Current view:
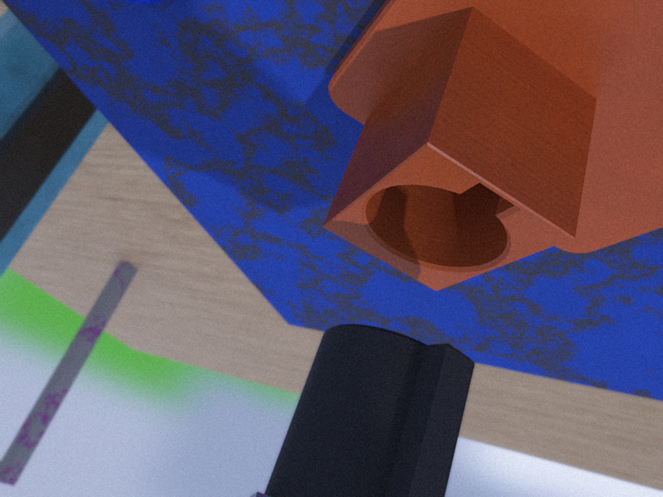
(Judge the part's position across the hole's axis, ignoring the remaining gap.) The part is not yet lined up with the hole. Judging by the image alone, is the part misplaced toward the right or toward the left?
Toward the left
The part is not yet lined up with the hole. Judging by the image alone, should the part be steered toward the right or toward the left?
Toward the right
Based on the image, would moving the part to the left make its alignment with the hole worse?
Yes
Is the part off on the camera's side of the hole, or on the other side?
the other side
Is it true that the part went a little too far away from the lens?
Yes
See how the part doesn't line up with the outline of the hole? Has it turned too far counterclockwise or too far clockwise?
clockwise
